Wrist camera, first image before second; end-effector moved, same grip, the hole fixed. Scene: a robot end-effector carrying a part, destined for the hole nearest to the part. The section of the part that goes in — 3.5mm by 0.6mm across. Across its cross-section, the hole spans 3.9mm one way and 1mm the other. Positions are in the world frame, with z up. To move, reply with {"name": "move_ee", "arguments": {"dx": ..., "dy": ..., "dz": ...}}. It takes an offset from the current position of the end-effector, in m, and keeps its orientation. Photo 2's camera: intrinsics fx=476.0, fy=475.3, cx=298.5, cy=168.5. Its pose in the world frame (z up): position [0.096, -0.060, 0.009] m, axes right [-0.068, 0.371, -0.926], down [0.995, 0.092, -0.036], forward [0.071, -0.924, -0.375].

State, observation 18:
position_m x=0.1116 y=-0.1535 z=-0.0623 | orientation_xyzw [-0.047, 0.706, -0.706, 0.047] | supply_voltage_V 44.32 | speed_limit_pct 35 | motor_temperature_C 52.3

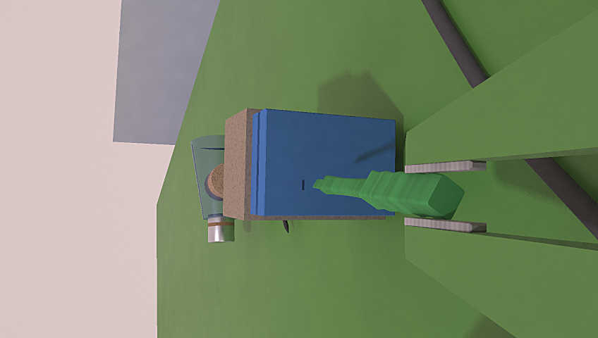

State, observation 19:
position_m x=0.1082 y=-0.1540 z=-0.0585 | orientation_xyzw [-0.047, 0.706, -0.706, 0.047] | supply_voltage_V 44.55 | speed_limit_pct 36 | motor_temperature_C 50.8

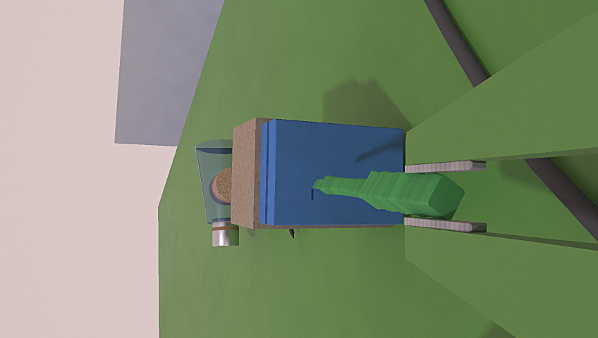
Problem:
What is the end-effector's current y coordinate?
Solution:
-0.1540
